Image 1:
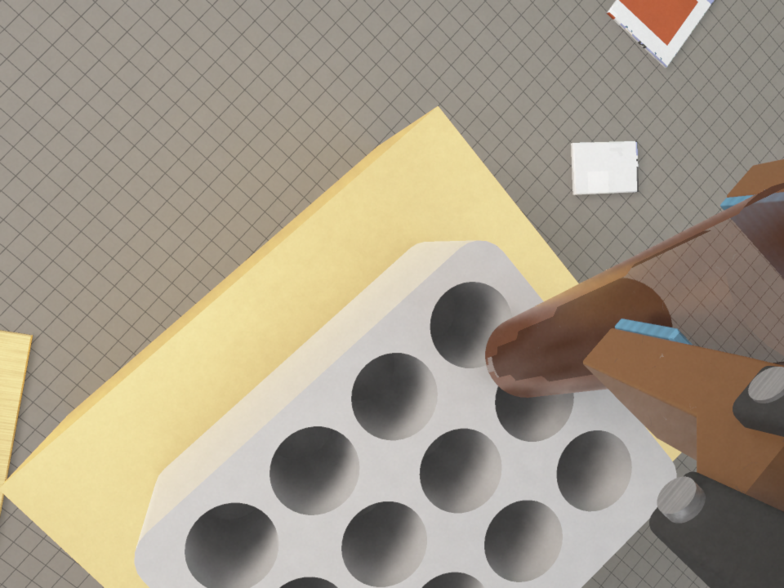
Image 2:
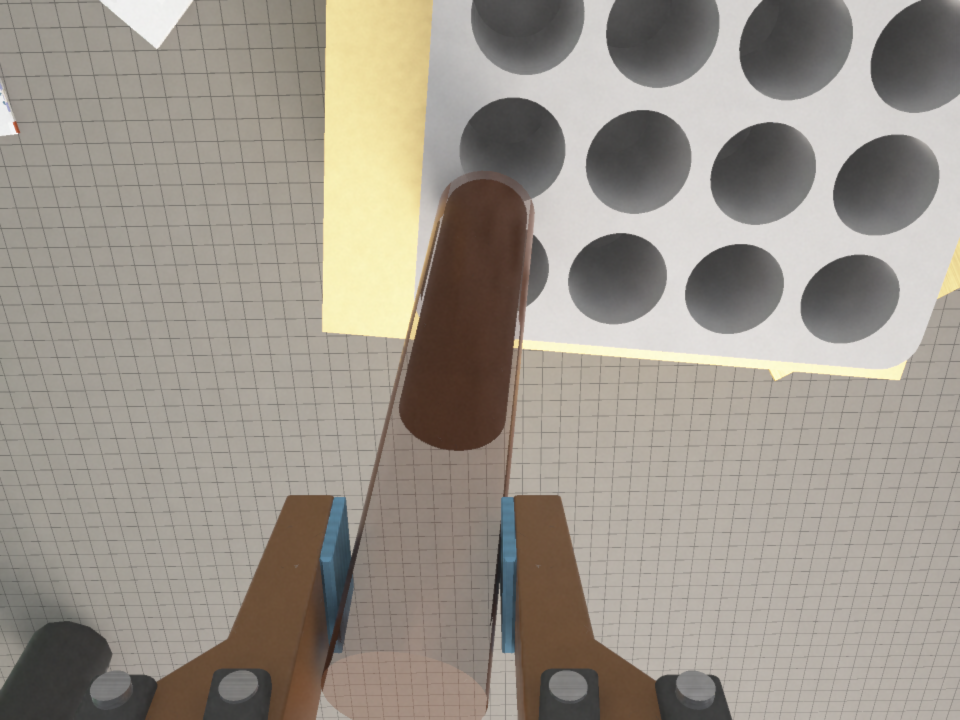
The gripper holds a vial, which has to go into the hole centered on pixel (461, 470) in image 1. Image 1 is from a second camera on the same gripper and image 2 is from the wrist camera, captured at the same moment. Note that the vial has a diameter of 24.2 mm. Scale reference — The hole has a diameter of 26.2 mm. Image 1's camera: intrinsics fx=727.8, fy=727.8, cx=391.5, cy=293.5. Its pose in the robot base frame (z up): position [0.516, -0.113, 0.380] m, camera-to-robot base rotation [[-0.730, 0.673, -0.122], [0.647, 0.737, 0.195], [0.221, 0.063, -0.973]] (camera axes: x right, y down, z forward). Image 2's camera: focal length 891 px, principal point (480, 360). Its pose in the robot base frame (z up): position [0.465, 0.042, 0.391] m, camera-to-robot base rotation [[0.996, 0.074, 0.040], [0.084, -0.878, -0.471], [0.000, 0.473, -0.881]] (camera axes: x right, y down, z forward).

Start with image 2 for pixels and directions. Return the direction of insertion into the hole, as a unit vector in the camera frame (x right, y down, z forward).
[0.00, -0.47, 0.88]
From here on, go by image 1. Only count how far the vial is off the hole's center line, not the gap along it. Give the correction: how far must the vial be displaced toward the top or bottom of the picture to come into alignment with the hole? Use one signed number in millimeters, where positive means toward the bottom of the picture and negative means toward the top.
+35 mm
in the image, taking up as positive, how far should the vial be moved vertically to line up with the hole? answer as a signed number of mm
-35 mm
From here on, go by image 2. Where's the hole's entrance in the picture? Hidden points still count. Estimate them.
(638, 163)
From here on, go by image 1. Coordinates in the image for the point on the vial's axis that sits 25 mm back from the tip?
(550, 349)
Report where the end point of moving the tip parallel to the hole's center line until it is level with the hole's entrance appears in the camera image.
(518, 354)
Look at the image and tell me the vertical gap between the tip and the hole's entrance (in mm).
4
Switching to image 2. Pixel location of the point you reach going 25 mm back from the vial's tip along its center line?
(476, 270)
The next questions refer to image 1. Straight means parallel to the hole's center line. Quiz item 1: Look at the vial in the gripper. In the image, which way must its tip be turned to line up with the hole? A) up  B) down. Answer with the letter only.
A
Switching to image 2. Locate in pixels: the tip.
(486, 211)
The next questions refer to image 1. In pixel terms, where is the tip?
(523, 357)
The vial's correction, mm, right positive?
-18 mm
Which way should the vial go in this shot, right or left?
It should go left.
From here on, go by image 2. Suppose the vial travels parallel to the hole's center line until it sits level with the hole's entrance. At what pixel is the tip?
(486, 206)
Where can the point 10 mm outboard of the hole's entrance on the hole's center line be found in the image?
(645, 174)
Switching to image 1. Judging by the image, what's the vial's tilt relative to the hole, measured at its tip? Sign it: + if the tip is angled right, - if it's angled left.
6°
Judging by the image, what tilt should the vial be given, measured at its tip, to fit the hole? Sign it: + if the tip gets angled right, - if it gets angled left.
-6°
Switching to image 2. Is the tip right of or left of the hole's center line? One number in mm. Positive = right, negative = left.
-39
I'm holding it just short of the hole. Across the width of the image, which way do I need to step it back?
To the right.
